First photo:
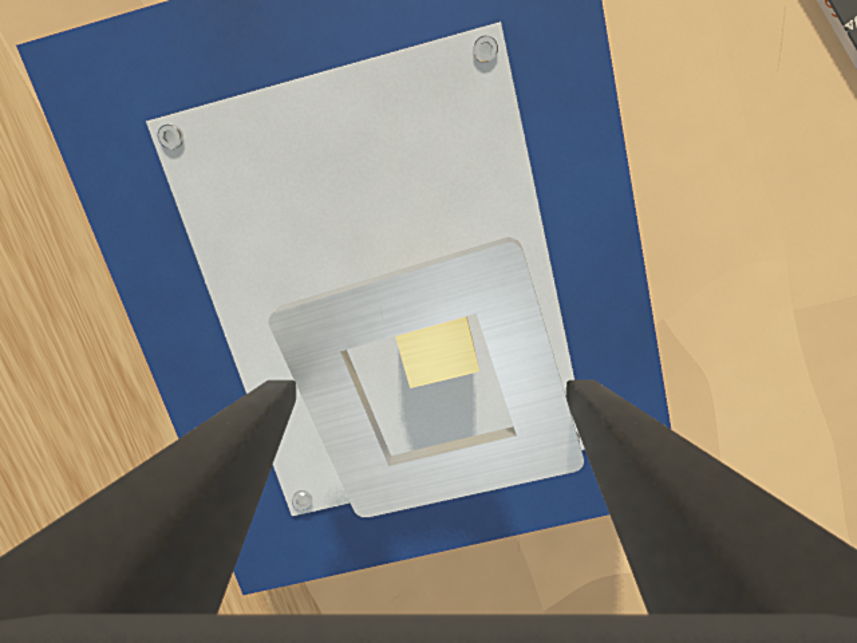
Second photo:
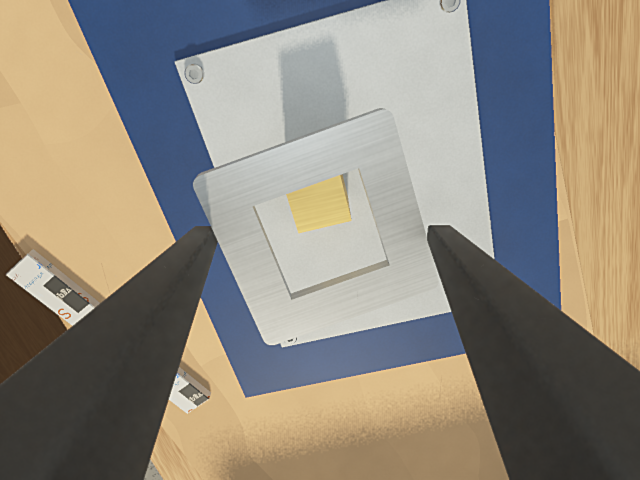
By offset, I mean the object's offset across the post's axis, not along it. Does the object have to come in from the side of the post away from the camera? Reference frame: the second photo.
No

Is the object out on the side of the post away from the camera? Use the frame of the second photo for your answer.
No

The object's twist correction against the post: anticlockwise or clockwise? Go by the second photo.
The twist correction is clockwise.

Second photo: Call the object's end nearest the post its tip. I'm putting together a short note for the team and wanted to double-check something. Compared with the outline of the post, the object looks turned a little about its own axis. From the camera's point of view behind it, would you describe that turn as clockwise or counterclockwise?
Counterclockwise

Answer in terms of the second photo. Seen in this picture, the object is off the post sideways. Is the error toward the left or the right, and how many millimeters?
Toward the right, 1 mm

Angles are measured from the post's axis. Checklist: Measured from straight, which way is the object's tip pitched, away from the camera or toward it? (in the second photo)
The tip is pitched 6° away from the camera.

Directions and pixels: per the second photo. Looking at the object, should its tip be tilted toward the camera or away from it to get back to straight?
toward

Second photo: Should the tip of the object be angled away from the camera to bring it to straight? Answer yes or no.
no

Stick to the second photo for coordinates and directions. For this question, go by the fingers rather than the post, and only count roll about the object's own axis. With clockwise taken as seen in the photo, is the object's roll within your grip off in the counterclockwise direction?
Yes

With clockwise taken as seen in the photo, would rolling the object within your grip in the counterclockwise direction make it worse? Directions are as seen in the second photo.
Yes

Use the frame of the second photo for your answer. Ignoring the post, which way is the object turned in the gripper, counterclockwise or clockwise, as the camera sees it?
It's turned counterclockwise in the gripper.

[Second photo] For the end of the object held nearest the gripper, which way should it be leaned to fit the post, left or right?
left

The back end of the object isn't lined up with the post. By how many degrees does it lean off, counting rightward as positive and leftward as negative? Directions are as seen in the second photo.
+5°

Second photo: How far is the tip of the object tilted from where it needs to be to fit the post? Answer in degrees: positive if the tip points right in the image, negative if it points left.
-5°
